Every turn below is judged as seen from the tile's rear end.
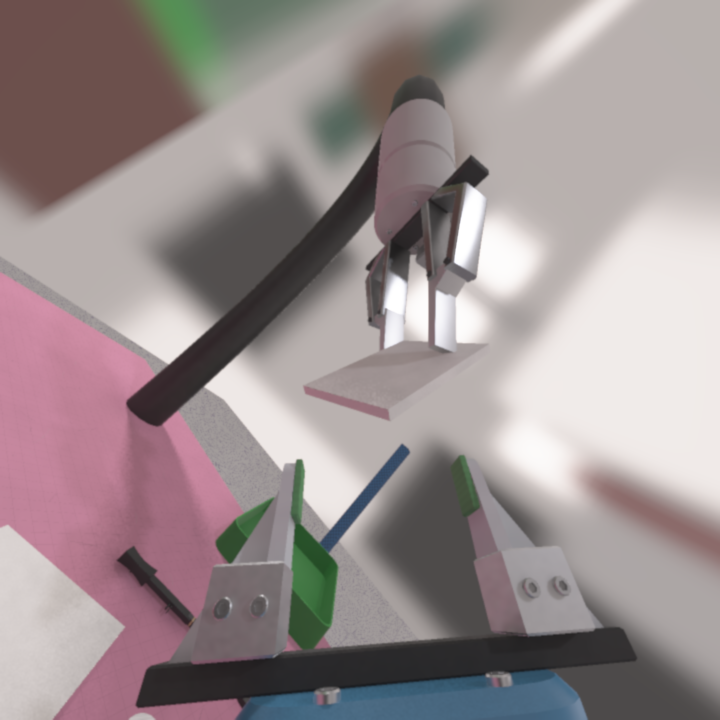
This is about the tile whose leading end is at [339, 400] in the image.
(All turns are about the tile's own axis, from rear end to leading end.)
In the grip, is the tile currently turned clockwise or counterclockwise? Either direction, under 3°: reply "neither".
Counterclockwise
